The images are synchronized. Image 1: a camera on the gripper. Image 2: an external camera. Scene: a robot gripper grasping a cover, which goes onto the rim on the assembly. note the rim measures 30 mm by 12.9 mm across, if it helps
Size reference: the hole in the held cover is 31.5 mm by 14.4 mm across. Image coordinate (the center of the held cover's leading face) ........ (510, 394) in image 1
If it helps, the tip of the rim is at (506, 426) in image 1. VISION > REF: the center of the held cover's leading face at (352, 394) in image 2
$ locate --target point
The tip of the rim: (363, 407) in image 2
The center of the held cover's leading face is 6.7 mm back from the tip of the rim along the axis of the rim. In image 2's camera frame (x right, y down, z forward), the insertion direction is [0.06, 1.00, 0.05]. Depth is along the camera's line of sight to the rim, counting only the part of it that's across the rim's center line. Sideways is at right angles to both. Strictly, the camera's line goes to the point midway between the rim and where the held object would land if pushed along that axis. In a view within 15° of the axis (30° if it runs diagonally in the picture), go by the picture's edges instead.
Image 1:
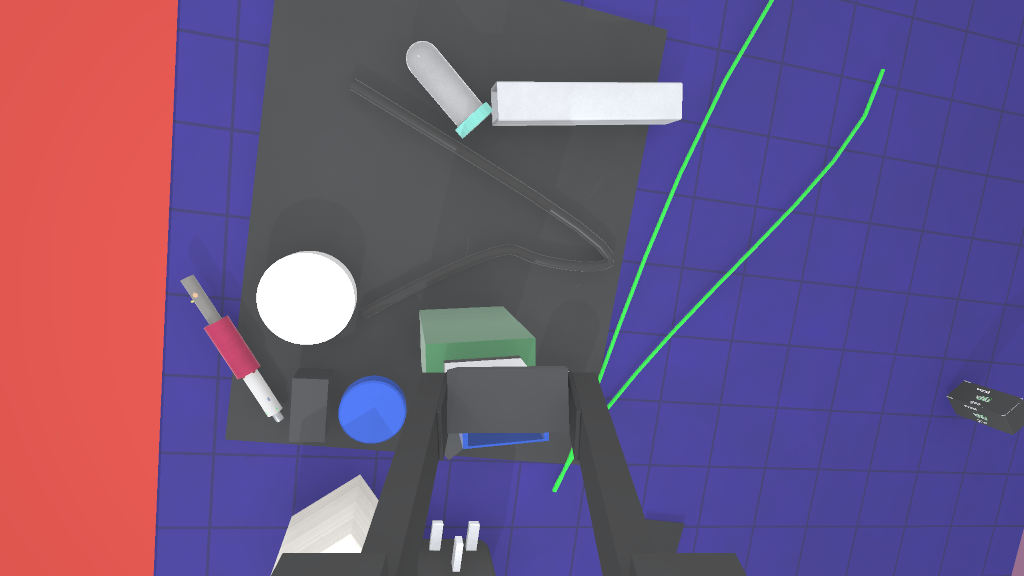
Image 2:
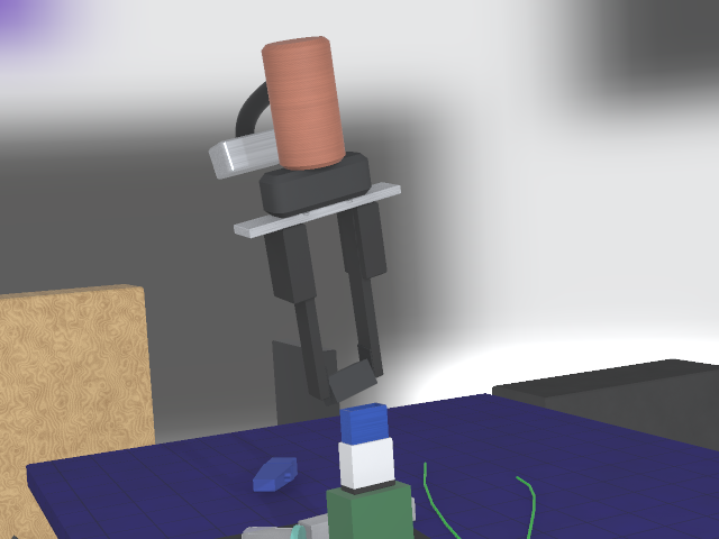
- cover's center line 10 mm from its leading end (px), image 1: (509, 397)
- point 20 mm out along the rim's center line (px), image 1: (519, 453)
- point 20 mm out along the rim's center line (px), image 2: (361, 378)
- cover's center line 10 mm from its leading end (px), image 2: (346, 381)
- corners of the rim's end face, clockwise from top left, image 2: (339, 409), (376, 402), (386, 404), (349, 411)
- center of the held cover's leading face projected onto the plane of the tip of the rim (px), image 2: (352, 404)
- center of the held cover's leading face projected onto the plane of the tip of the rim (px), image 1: (506, 387)
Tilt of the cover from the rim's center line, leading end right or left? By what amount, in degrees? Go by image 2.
20° right
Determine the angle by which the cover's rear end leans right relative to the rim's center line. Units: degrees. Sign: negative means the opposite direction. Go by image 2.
-20
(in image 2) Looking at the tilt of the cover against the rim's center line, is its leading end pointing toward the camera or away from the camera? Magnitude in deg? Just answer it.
5° toward
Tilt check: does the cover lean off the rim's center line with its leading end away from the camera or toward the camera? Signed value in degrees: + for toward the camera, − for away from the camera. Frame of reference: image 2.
5
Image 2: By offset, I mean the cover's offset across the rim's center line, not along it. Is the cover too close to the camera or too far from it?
Too far
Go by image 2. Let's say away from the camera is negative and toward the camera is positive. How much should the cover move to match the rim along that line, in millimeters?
+11.9 mm
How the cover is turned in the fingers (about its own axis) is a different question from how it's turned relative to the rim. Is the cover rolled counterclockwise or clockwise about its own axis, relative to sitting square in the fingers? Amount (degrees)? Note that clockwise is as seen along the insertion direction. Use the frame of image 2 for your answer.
1° counterclockwise
